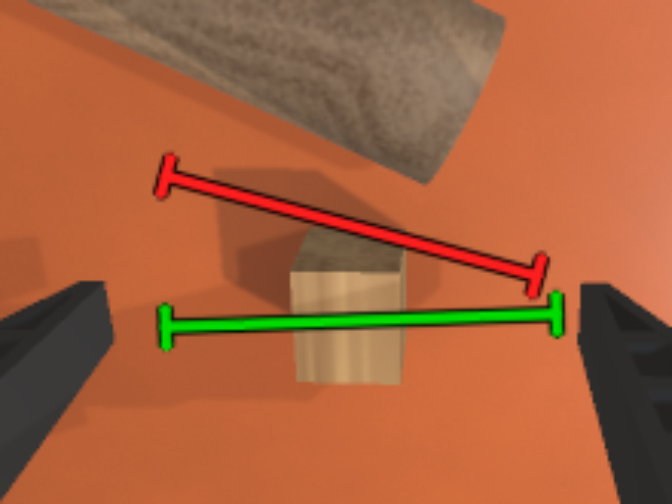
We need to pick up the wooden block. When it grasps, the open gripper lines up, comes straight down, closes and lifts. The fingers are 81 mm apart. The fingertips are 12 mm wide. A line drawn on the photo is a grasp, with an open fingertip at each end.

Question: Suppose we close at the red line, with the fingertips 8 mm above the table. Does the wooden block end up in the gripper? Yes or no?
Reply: No
